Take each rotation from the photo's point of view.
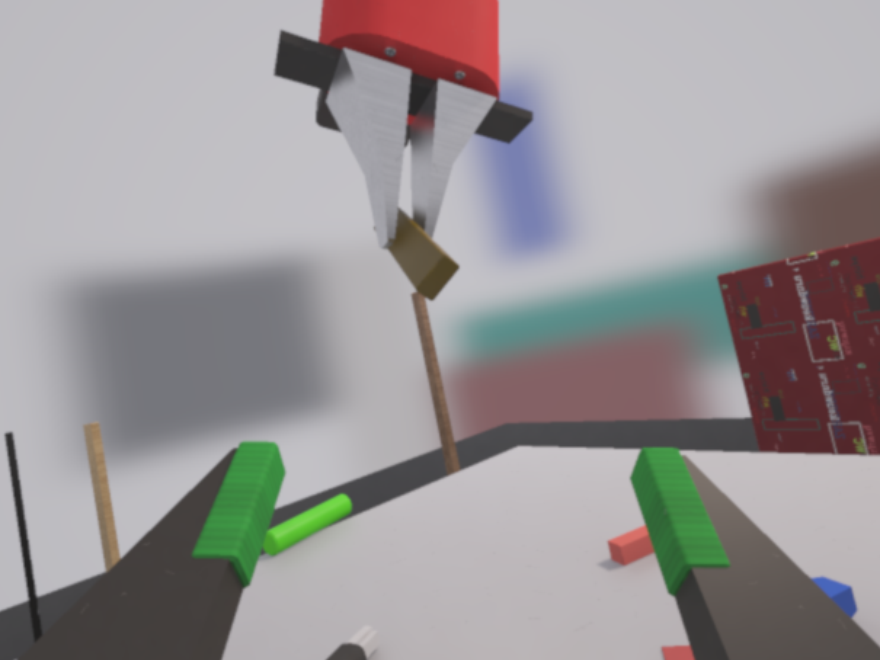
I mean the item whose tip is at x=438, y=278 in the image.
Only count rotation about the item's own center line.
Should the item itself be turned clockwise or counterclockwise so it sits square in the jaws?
Counterclockwise

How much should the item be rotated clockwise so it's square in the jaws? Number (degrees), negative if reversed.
-25.2
